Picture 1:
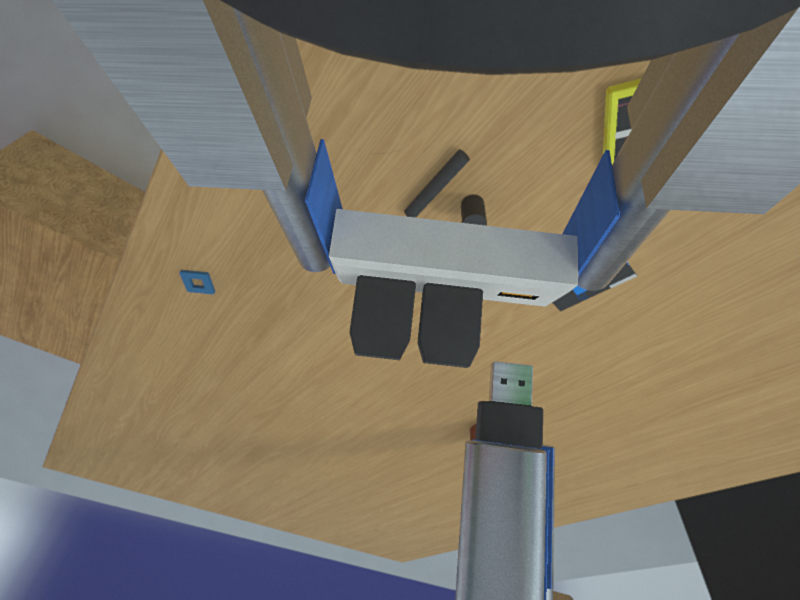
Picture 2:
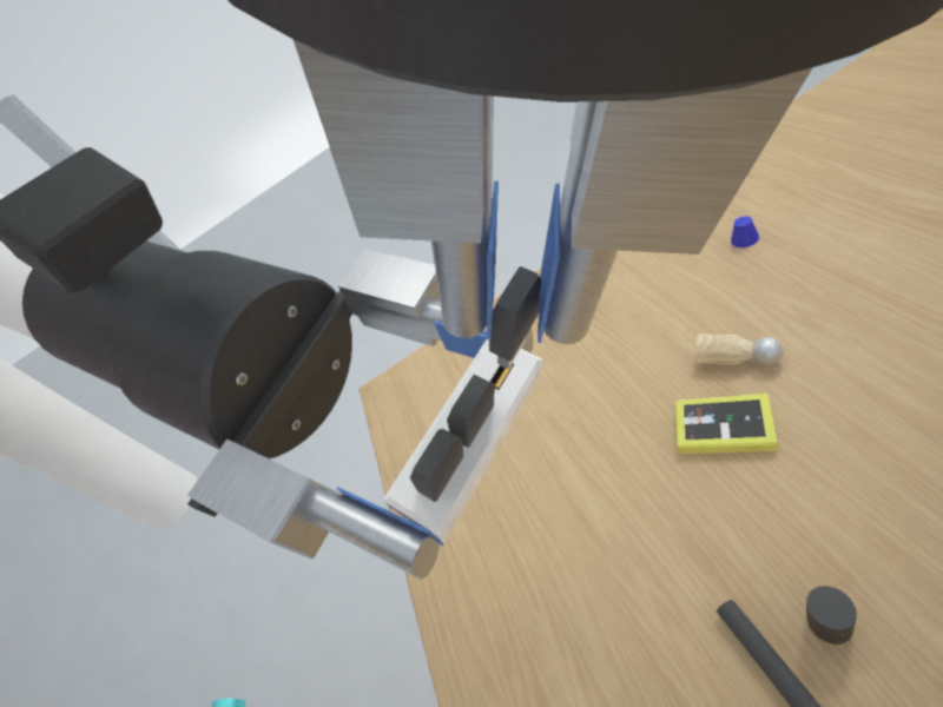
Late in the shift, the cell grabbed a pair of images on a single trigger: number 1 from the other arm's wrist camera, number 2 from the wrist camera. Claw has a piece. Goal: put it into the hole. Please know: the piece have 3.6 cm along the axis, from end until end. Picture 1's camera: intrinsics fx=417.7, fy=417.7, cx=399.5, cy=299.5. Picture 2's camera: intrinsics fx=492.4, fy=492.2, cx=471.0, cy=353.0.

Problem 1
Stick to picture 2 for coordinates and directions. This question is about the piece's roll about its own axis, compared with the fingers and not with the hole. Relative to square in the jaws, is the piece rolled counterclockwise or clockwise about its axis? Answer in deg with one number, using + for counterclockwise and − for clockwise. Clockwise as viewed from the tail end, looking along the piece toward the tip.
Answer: -24
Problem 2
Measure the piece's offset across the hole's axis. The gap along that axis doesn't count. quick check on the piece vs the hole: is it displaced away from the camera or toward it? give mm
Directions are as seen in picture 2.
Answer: toward the camera, 1.4 mm
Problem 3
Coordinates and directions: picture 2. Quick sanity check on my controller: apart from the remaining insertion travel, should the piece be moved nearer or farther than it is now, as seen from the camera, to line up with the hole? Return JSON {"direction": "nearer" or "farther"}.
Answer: {"direction": "farther"}
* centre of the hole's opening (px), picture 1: [517, 296]
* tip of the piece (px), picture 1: [511, 364]
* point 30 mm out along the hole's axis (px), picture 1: [513, 393]
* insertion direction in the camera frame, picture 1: [0.11, -0.96, 0.24]
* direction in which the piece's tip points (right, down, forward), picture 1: [0.11, -0.96, 0.24]
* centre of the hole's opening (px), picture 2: [501, 374]
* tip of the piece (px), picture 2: [511, 351]
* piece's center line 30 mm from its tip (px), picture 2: [516, 300]
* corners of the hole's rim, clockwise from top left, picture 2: [503, 358], [515, 363], [498, 390], [487, 384]
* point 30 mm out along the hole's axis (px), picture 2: [504, 333]
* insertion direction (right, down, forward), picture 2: [0.03, 0.45, 0.89]
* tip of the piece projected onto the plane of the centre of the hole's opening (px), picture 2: [508, 378]
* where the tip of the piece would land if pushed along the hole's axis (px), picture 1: [514, 298]
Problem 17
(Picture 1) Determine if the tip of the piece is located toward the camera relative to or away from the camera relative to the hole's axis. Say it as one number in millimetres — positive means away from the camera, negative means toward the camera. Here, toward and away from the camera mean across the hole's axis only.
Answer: 2.9
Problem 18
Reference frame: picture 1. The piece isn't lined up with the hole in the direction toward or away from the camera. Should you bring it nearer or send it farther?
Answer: Nearer
